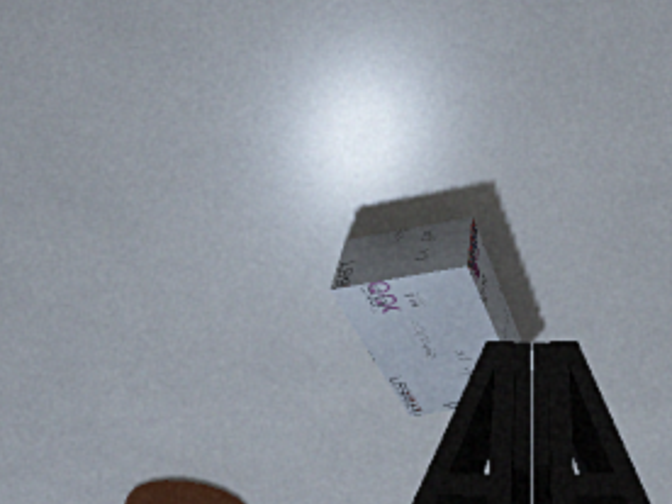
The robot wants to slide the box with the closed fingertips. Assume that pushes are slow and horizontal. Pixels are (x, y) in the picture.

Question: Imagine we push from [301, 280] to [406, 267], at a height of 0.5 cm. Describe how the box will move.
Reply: It slides, and turns clockwise by about 30° (seen from above).

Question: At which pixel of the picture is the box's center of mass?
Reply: [438, 323]
